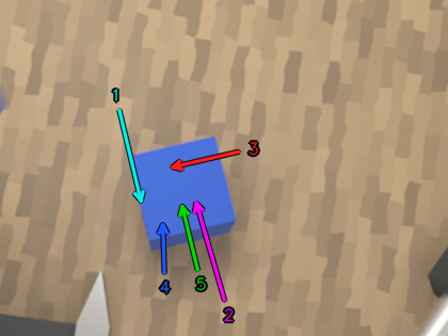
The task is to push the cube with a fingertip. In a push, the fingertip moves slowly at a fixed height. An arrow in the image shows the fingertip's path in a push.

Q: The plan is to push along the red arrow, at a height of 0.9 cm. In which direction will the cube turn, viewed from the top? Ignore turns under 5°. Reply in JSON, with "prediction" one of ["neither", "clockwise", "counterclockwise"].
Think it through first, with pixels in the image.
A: The push goes from [238, 151] to [172, 167].
In the image, it goes mostly left.
The center of mass is at [181, 196]. Projected to the push's height, it's at [180, 201].
The push's line passes above the center of mass.
Pushing left, above the center of mass, turns it counterclockwise.
Answer: {"prediction": "counterclockwise"}
